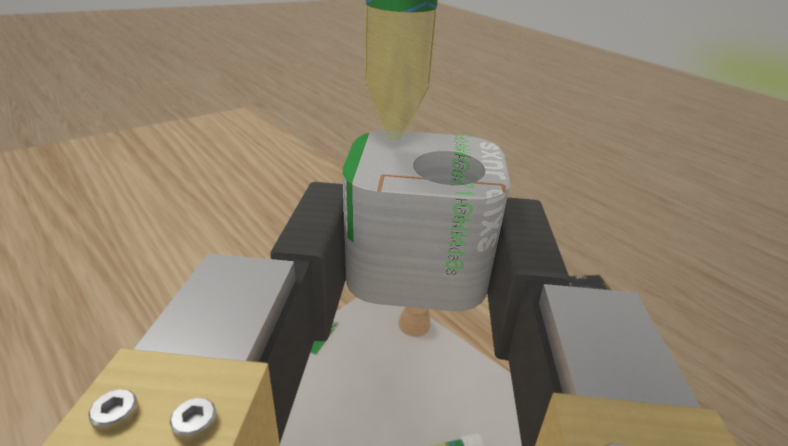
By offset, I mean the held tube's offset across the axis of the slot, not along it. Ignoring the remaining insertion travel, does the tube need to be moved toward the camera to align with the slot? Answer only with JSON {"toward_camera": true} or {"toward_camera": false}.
{"toward_camera": true}

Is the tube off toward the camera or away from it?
away

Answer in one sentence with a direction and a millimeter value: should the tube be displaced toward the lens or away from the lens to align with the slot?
It should be displaced 5 mm toward the lens.

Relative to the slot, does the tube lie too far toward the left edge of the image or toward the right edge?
It lies too far toward the left edge.

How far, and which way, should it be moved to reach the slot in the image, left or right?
11 mm right
